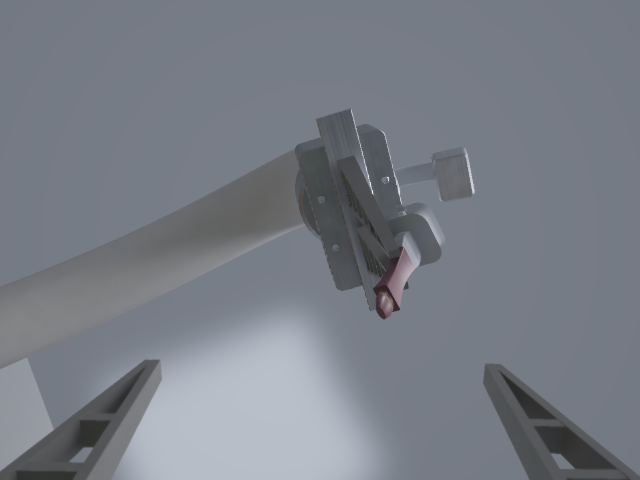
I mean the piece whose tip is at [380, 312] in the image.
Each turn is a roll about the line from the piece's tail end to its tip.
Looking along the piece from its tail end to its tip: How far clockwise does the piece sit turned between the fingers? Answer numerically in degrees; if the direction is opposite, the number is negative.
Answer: 11
